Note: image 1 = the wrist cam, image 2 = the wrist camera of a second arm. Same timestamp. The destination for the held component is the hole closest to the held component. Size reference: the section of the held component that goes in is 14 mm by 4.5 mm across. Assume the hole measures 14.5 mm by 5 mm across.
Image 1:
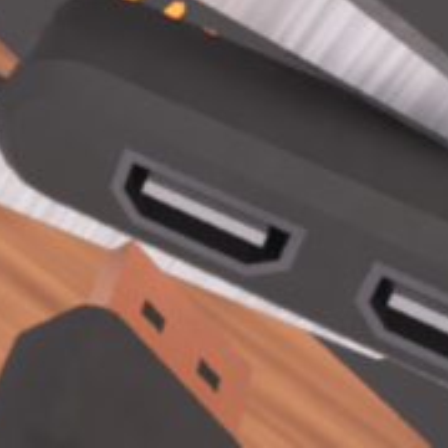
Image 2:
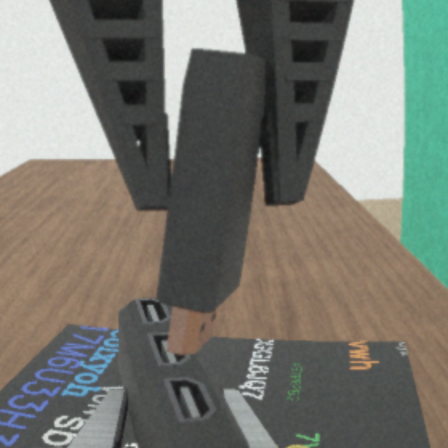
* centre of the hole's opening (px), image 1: (201, 218)
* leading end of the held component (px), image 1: (173, 310)
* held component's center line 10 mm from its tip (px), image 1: (138, 420)
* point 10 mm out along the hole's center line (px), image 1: (177, 297)
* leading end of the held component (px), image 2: (192, 341)
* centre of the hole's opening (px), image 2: (190, 398)
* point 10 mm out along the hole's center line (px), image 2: (192, 349)
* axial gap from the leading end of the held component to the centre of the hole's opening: 0.0115 m
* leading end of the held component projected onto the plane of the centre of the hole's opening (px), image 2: (190, 398)
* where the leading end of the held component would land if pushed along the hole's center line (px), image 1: (201, 218)

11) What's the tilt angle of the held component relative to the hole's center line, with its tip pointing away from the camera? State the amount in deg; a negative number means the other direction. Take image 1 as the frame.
-6

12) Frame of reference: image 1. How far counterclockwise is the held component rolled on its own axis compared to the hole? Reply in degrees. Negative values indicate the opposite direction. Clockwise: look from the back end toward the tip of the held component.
-31

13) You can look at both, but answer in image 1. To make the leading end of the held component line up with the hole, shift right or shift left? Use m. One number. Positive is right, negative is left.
0.0000
